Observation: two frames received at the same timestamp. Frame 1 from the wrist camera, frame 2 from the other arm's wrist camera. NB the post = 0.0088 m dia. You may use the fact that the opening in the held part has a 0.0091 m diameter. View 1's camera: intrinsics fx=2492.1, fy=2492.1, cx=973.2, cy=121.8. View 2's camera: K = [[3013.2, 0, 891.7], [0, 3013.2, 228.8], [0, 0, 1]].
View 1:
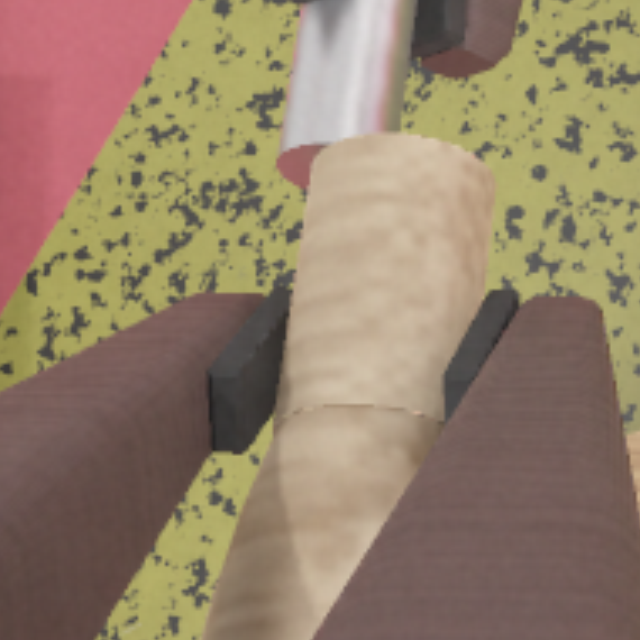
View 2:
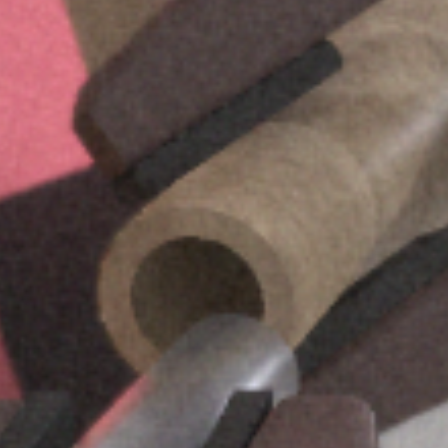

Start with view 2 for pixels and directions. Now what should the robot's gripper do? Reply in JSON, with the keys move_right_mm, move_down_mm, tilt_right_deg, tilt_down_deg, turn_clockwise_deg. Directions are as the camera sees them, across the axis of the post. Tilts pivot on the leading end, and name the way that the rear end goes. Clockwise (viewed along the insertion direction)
{"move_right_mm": 2.4, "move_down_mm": 5.0, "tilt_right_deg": 0, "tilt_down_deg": 0, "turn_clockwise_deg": 0}
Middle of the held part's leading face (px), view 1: (405, 174)
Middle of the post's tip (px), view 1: (335, 170)
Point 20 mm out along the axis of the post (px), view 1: (299, 413)
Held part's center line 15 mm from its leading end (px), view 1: (381, 354)
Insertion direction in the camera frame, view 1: [0.01, -0.88, 0.48]
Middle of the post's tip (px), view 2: (234, 376)
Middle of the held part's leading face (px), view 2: (197, 301)
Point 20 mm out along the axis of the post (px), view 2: (312, 287)
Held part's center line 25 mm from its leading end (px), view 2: (297, 201)
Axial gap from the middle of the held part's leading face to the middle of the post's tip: 0.5 mm
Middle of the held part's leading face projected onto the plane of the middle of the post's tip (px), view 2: (194, 304)
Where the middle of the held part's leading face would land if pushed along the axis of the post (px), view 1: (405, 168)

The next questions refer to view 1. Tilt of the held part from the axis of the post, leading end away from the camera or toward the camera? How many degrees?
0 deg
